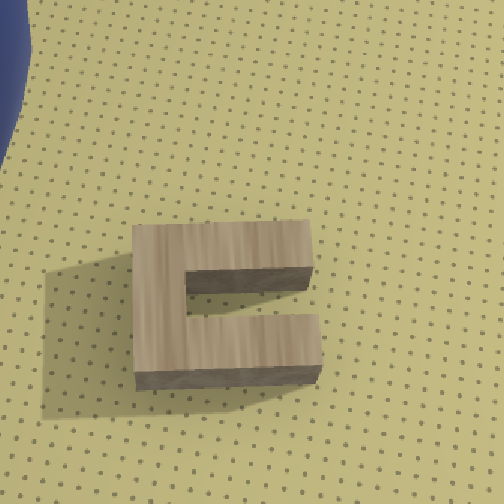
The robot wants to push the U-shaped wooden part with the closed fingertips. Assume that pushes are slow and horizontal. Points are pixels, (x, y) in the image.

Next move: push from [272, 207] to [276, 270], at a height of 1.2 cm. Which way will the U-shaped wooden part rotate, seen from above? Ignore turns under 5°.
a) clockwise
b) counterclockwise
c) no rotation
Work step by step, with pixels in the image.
In the image, it goes mostly down.
The center of mass is at [216, 304].
The push's line passes right of the center of mass.
Pushing down, right of the center of mass, turns it clockwise.
Answer: a
